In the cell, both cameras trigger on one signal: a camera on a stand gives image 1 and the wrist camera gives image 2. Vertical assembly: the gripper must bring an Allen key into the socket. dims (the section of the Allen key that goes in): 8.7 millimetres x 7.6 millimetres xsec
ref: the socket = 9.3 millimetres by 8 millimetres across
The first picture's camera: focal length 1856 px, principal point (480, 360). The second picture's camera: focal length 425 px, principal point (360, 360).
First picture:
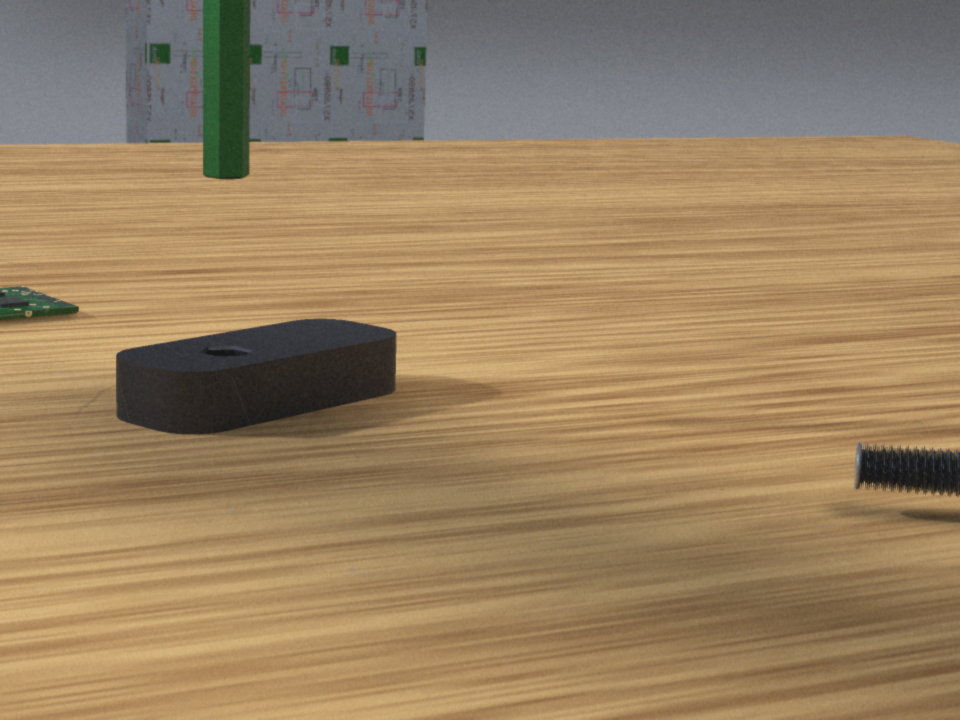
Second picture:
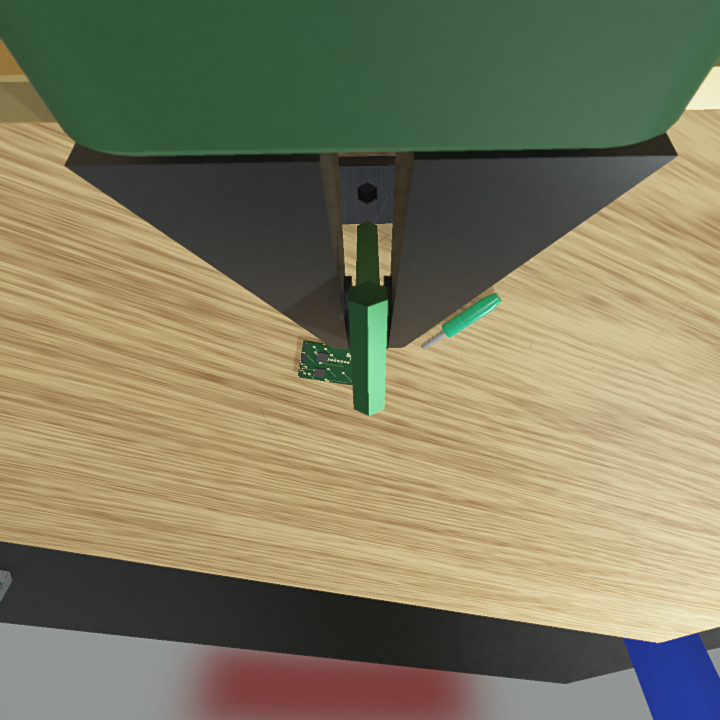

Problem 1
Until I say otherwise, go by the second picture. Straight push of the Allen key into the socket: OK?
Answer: Yes. It's lined up and straight, so guide it straight in.
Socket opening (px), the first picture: (226, 351)
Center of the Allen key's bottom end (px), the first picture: (226, 177)
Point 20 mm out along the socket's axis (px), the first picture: (226, 246)
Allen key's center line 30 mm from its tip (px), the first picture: (226, 13)
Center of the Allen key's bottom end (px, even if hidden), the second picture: (367, 230)
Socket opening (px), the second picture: (366, 193)
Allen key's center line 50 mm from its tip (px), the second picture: (368, 311)
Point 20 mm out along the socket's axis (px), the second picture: (367, 214)
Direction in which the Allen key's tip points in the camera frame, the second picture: [0.01, -0.70, 0.72]
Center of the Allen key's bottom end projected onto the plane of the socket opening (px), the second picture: (367, 194)
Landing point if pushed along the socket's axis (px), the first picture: (225, 351)
